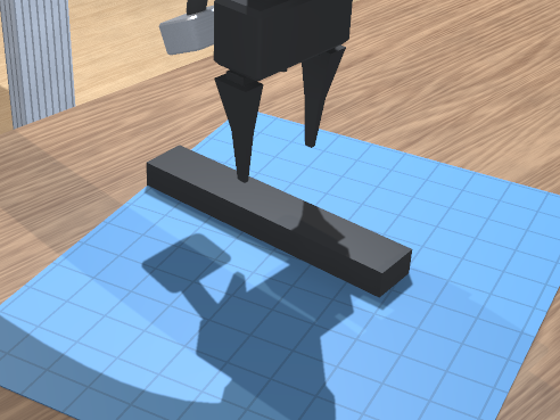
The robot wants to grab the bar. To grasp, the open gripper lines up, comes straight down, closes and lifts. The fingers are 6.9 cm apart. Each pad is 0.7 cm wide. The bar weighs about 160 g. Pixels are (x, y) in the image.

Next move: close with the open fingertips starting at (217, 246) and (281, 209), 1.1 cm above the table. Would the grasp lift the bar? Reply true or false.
false
